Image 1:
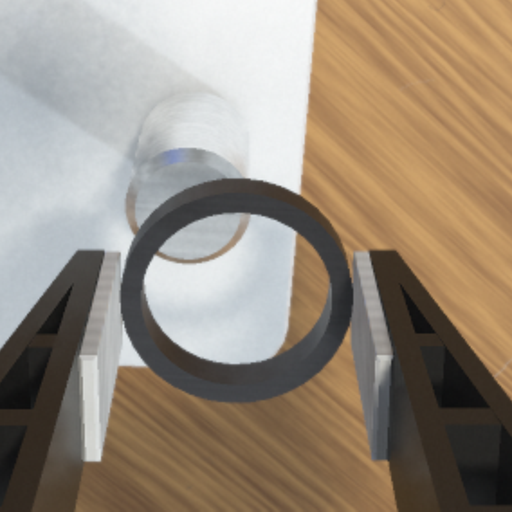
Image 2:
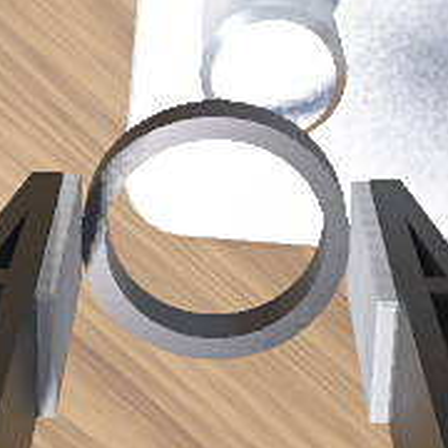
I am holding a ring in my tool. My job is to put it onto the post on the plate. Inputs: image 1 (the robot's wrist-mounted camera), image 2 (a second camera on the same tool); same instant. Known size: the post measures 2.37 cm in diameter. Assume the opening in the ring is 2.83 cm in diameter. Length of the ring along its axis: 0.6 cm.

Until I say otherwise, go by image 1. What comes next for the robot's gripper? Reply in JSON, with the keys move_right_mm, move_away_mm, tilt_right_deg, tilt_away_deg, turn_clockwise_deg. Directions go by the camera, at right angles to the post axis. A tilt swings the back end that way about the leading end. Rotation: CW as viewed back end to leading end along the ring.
{"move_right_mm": -8.8, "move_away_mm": 5.5, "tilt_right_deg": 0, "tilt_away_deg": 0, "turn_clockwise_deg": 0}
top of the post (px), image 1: [187, 211]
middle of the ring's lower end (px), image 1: [236, 282]
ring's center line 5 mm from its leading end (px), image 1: [236, 298]
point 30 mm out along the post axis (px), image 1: [179, 290]
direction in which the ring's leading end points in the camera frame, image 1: [-0.01, -0.26, 0.96]
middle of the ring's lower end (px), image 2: [215, 219]
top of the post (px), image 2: [273, 79]
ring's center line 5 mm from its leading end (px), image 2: [215, 238]
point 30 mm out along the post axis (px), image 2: [283, 163]
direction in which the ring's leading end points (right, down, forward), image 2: [-0.01, -0.26, 0.96]
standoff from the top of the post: 36.7 mm
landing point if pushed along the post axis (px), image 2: [215, 107]
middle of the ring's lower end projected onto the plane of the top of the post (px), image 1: [237, 186]

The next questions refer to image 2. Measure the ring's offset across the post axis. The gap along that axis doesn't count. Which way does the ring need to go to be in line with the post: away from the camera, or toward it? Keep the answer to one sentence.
It needs to go toward the camera.

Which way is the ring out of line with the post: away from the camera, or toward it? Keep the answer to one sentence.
It is out of line away from the camera.

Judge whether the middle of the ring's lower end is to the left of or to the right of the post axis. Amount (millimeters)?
left, 9.5 mm

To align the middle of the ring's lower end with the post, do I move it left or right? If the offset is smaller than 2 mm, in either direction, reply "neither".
right
